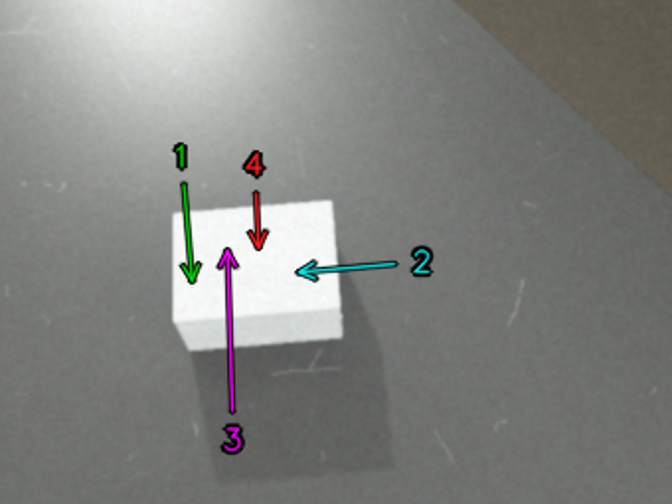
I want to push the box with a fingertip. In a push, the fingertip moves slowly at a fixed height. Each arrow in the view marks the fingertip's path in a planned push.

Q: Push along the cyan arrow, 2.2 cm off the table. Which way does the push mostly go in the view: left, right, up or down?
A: left

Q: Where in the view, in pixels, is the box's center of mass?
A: [259, 276]

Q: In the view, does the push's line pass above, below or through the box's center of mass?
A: Through it

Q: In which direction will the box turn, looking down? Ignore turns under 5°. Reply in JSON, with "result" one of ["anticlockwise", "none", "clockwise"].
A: {"result": "none"}
